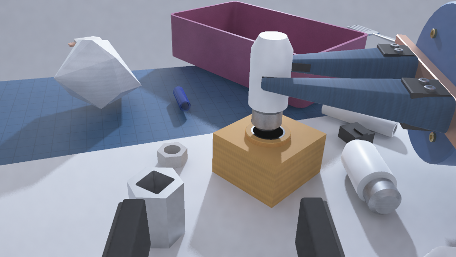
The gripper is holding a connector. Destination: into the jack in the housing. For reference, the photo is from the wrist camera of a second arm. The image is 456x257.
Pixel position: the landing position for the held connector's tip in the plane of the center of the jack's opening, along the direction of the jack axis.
(265, 129)

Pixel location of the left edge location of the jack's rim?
(252, 129)

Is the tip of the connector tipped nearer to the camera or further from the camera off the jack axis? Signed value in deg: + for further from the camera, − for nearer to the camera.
1

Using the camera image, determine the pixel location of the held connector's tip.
(266, 125)

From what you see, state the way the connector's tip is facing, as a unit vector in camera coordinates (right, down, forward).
[-0.02, 0.86, 0.51]

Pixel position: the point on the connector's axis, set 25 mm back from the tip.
(269, 85)

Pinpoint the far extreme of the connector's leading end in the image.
(266, 120)

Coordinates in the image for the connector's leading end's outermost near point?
(265, 131)

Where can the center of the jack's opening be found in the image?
(268, 130)

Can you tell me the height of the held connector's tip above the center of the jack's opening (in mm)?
2.5
